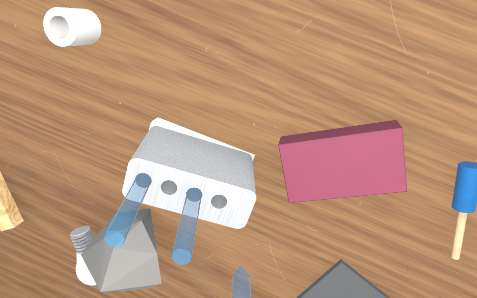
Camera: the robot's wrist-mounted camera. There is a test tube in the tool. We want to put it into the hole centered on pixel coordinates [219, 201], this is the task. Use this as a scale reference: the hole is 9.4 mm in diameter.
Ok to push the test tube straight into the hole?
No. Shift the test tube 12.7 mm left and 15.2 mm closer to the camera. Then push it straight in.
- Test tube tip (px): (240, 267)
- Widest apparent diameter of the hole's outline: 16 px
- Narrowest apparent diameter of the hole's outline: 14 px
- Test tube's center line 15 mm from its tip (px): (241, 289)
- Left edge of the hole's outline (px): (211, 201)
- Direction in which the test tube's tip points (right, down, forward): [0.00, -0.40, 0.92]
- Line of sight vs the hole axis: 31°
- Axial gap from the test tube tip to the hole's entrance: 38.8 mm
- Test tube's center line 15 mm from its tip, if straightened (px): (241, 289)
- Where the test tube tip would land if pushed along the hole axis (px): (239, 224)
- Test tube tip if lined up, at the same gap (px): (215, 242)
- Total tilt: 0°
